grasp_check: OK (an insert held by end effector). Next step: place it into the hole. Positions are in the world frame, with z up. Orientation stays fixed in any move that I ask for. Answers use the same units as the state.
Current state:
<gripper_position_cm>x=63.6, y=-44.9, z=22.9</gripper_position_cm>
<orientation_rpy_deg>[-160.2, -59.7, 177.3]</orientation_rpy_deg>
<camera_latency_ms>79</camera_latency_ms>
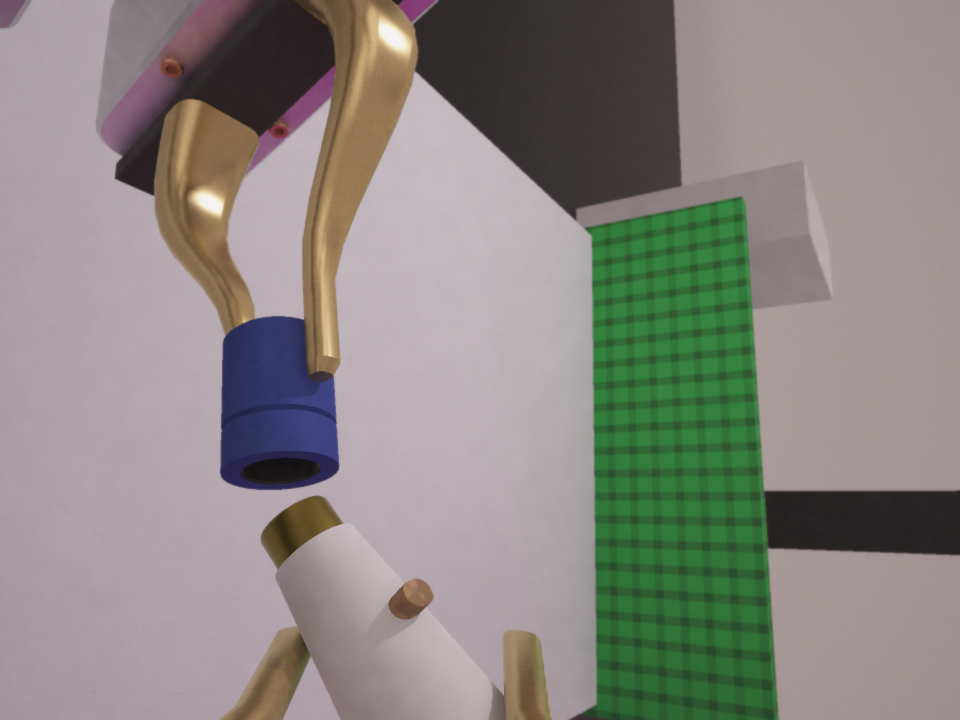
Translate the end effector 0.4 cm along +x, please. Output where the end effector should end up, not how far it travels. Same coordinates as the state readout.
x=64.0, y=-44.9, z=22.9
